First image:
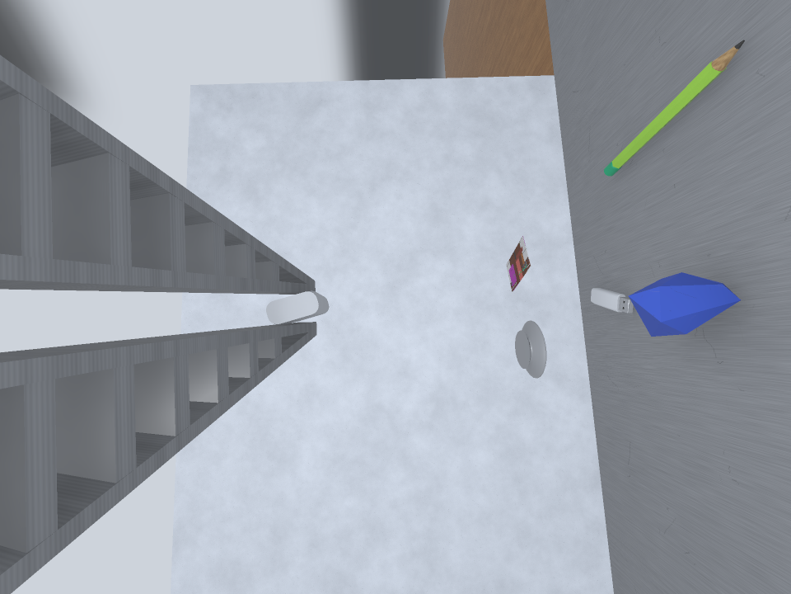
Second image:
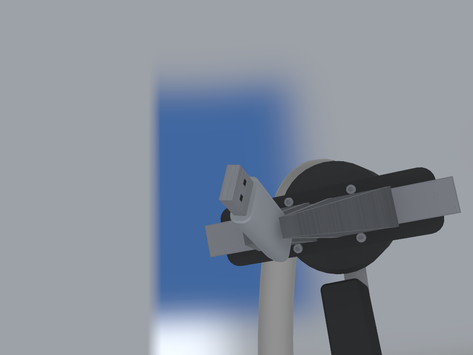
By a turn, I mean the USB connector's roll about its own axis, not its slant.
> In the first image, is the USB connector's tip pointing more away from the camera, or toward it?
Away

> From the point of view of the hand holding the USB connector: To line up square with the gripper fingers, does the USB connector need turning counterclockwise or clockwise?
Clockwise

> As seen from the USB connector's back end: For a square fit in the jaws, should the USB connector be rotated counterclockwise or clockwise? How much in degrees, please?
14 deg clockwise

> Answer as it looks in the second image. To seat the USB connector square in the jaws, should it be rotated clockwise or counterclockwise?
Counterclockwise

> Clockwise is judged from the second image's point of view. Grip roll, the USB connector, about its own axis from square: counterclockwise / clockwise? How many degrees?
14 deg clockwise
